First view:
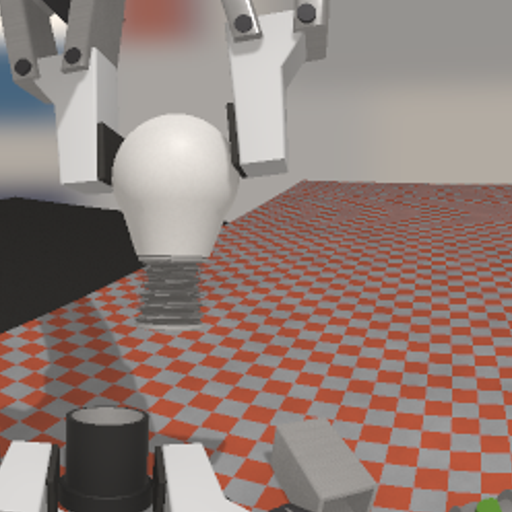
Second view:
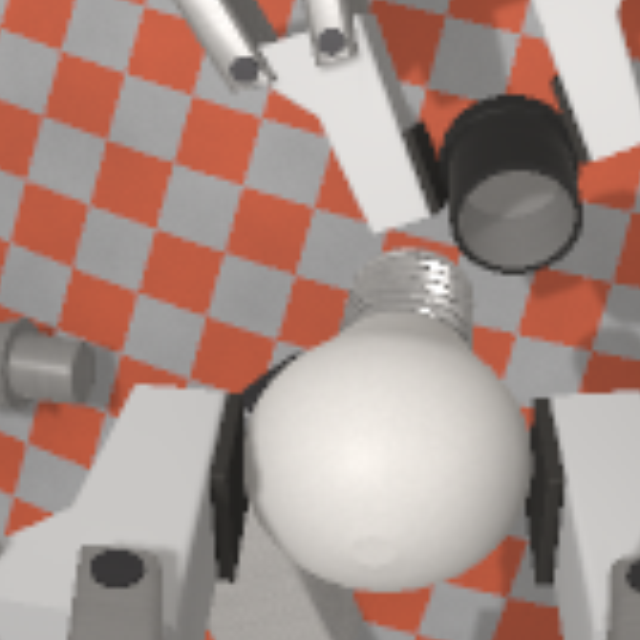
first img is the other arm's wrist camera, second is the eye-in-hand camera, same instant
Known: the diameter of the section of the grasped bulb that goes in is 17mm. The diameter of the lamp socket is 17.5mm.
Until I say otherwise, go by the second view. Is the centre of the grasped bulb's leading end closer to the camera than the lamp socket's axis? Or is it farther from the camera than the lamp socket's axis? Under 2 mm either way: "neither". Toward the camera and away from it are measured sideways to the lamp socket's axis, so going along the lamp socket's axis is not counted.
neither
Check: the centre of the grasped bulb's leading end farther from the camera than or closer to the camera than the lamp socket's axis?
closer
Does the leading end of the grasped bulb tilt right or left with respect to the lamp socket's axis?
right
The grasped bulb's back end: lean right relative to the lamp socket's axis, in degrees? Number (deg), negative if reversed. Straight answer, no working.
-2.8
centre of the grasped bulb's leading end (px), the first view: [169, 327]
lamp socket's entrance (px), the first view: [107, 415]
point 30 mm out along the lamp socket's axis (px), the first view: [109, 298]
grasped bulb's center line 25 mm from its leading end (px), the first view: [174, 223]
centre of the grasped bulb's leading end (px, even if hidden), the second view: [412, 296]
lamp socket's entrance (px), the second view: [517, 220]
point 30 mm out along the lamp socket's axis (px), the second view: [530, 326]
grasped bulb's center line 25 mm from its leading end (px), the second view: [396, 403]
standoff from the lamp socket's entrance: 23.1 mm
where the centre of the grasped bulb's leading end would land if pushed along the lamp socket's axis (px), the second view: [415, 217]
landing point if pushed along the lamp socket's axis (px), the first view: [167, 421]
